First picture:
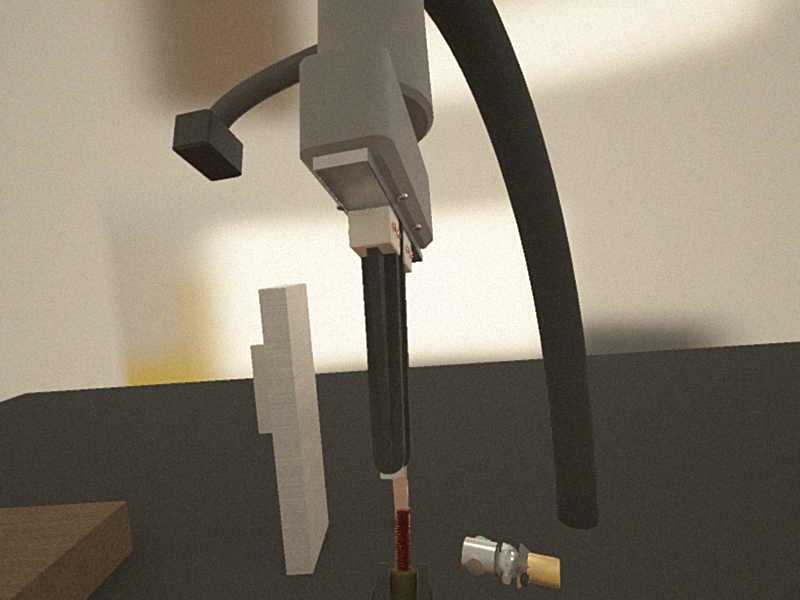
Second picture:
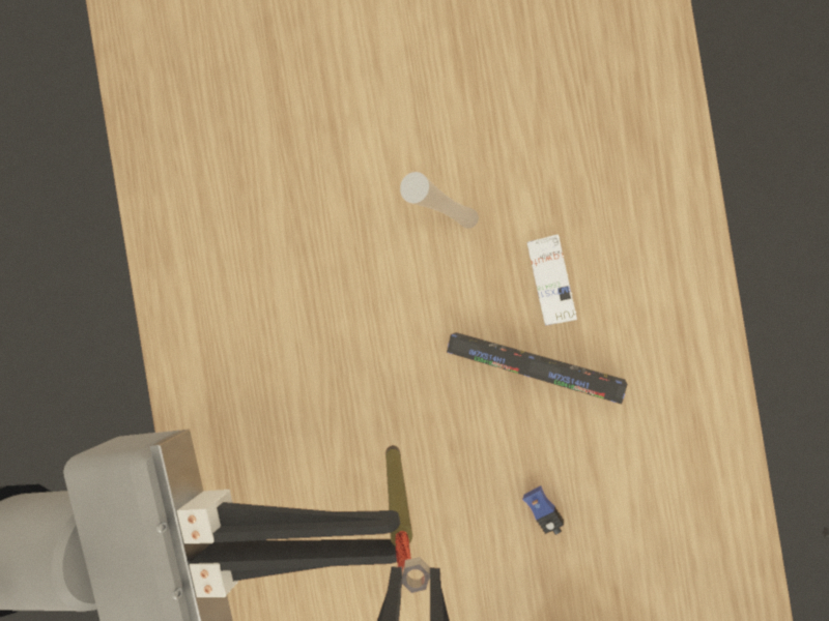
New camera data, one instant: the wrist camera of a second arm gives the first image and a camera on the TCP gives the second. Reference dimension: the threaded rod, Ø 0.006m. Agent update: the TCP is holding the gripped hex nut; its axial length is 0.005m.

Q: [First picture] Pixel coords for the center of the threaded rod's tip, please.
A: [402, 508]
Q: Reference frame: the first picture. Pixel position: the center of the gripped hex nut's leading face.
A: [392, 477]
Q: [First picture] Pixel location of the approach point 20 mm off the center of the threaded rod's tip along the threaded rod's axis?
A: [402, 454]
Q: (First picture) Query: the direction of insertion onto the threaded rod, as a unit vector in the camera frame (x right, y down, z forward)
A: [0.01, 0.93, -0.36]
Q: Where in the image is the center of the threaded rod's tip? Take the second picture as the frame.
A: [404, 565]
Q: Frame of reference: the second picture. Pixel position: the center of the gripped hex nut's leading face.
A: [415, 570]
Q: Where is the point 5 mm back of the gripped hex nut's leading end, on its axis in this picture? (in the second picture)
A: [415, 578]
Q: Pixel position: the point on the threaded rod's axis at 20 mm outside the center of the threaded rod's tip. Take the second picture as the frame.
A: [408, 600]
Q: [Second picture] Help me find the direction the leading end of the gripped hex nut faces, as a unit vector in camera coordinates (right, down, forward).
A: [0.02, 0.00, 1.00]
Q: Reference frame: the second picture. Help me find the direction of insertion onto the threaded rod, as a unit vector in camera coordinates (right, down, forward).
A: [-0.10, -0.03, 0.99]
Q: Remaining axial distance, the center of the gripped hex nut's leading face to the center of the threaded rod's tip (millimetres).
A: 11 mm
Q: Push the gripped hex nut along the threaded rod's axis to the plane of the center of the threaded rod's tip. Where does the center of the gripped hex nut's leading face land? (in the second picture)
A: [413, 552]
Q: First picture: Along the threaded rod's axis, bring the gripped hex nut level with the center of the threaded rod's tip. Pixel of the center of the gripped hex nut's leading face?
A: [392, 507]
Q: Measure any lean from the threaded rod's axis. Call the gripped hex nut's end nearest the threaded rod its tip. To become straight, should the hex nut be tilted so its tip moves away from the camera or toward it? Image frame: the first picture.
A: It should be tilted so its tip moves toward the camera.
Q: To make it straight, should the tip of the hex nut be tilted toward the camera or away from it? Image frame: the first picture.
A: The tip should be tilted 6° toward the camera.
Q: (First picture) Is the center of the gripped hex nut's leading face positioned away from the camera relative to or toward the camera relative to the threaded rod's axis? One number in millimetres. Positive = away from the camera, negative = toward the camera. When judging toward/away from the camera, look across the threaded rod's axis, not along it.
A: 4
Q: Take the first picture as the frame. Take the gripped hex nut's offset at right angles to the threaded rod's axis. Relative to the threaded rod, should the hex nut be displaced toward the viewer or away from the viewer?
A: Toward the viewer
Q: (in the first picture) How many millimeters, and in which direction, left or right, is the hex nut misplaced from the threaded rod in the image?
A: 4 mm, left
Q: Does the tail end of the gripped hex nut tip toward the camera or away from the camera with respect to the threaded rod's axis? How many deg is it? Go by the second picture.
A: toward, 2 degrees
